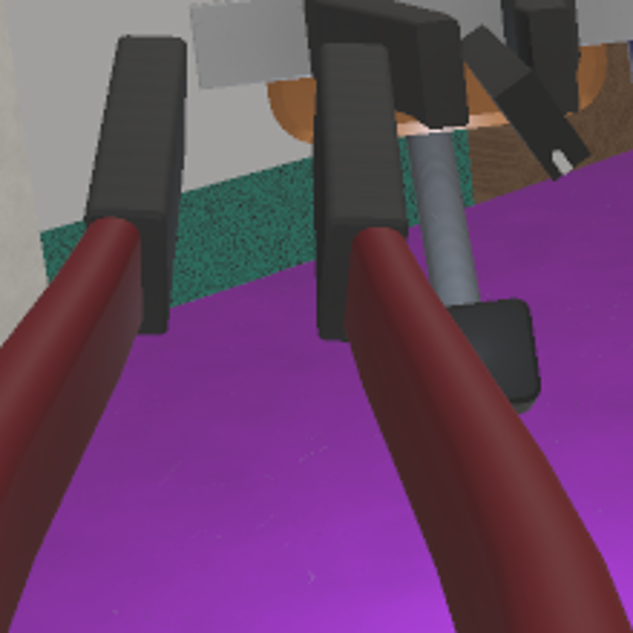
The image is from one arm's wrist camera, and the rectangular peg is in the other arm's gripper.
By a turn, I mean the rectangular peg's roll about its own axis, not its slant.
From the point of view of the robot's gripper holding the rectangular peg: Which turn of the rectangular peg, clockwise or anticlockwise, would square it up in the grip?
Anticlockwise
